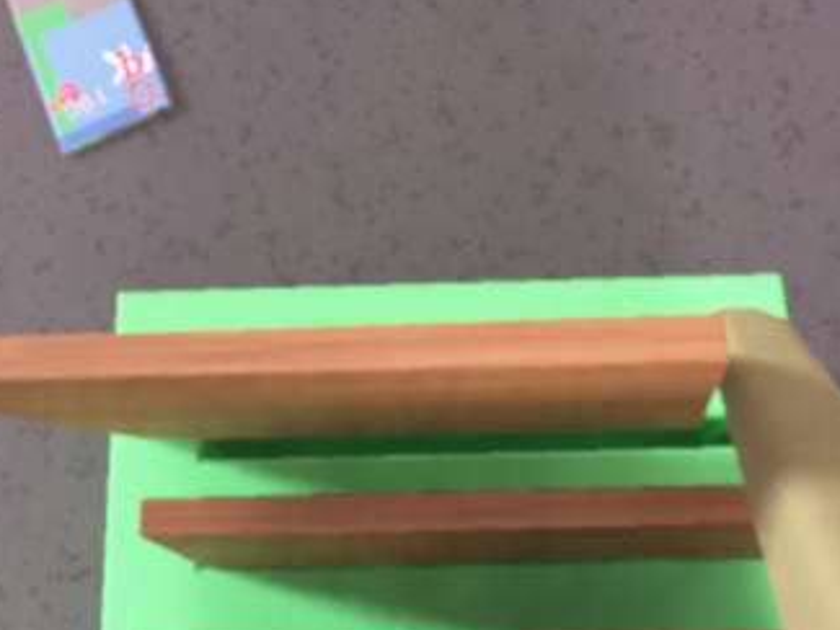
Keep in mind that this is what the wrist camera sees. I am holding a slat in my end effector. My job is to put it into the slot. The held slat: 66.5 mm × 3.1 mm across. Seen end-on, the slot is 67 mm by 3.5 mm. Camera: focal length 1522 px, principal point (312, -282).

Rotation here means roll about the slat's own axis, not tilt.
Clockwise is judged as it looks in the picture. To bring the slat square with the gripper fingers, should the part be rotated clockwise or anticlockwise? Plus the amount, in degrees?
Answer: Clockwise, 0.5°
